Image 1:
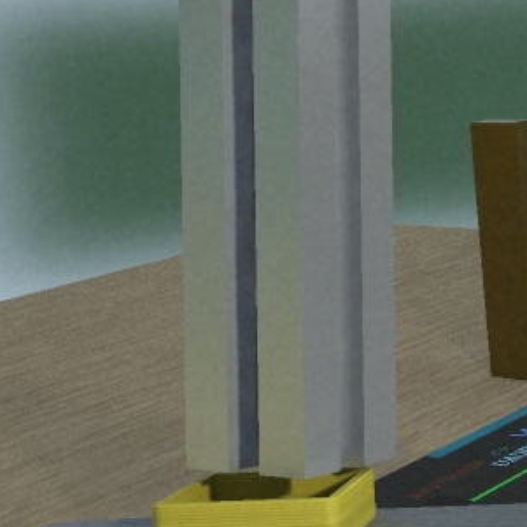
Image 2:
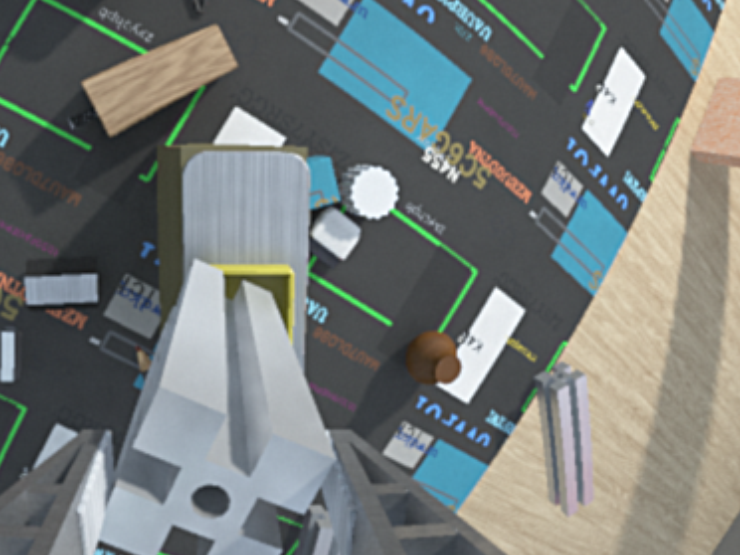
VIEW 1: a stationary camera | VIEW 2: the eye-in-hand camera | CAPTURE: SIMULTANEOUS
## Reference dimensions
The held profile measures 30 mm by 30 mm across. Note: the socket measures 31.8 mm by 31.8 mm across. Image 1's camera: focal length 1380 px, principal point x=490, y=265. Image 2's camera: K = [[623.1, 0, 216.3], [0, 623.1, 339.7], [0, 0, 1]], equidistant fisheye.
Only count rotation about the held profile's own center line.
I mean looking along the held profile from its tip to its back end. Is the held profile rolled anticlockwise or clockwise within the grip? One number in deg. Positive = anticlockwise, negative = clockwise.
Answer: 24
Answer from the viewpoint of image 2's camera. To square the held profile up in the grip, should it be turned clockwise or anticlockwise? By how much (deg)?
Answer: 24 deg anticlockwise
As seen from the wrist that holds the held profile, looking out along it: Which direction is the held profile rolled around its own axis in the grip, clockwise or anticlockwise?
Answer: Clockwise
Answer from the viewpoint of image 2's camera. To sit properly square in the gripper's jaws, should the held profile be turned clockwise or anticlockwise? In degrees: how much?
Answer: 24 deg anticlockwise
